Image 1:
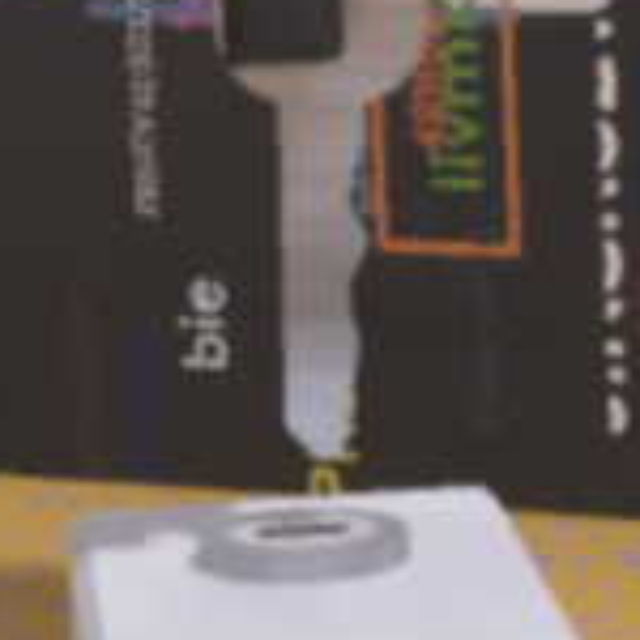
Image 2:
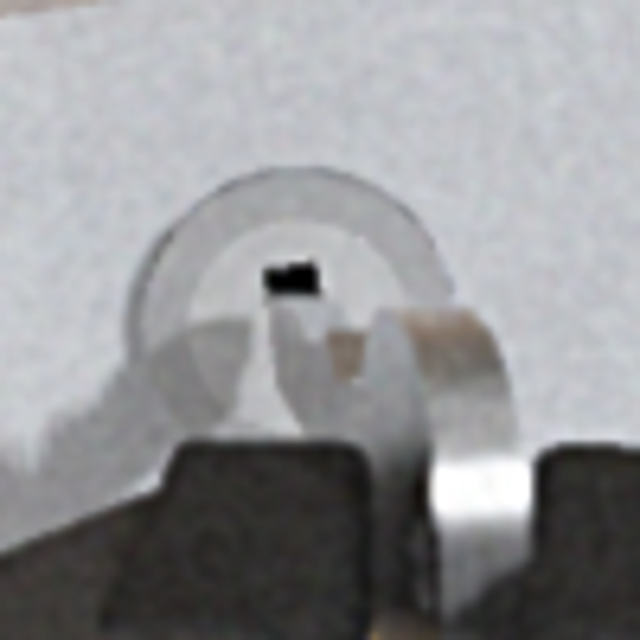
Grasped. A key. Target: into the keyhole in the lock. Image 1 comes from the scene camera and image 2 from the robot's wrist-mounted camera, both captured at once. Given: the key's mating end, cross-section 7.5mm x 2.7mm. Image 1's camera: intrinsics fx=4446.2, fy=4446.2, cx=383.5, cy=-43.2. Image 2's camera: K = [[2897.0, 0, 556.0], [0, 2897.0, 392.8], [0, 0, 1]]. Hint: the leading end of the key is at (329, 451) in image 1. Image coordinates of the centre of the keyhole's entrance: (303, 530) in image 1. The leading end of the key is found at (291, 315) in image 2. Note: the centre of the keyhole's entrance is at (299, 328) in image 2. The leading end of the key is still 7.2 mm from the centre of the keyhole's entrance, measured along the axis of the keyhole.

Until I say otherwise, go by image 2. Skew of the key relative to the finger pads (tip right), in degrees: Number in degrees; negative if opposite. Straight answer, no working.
-14
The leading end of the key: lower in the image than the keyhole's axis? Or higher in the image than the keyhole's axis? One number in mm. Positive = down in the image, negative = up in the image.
-2.7
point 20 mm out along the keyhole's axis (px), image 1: (293, 312)
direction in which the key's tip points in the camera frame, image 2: [-0.24, -0.24, 0.94]
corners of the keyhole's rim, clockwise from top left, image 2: (260, 267), (317, 259), (338, 388), (282, 396)
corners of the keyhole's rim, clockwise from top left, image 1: (256, 529), (346, 523), (350, 532), (258, 537)
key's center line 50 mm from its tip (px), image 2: (472, 570)
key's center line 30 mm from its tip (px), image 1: (323, 135)
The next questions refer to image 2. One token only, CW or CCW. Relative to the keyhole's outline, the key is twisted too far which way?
CW
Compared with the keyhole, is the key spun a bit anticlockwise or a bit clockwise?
clockwise
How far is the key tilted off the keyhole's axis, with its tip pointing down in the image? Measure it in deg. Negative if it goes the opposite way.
+2
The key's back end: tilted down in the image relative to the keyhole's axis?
no
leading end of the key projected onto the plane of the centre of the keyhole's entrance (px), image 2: (293, 286)
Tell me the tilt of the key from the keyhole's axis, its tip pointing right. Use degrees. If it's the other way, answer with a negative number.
-10
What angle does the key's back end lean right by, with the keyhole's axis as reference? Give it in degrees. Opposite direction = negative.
+10
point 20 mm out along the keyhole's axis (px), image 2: (294, 422)
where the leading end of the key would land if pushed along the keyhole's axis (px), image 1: (332, 529)
